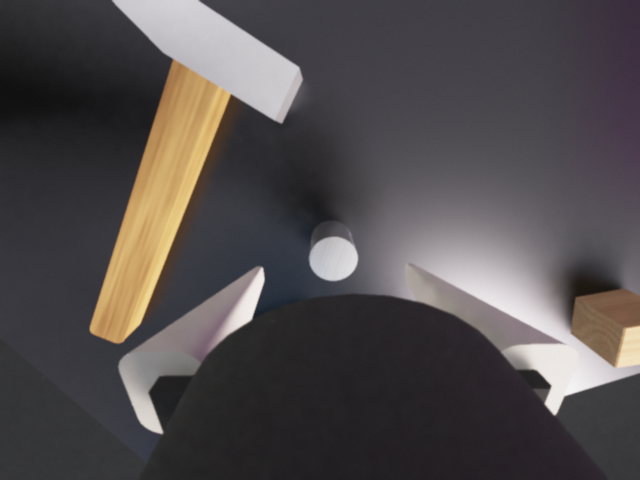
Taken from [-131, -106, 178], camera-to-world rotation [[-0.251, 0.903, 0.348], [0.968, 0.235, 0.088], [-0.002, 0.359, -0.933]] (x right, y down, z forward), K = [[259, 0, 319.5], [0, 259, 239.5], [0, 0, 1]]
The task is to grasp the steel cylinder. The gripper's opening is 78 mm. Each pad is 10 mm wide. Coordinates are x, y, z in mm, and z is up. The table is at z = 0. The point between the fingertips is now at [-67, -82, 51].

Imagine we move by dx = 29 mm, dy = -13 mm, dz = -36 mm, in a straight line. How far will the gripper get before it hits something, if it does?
All the way

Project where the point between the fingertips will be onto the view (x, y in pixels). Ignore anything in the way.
[302, 278]

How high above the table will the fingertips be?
15 mm

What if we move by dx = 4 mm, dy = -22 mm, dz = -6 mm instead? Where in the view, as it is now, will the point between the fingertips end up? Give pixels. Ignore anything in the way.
[294, 264]

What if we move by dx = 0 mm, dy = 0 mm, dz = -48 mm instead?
[330, 240]

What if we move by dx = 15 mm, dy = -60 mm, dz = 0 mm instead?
[221, 271]
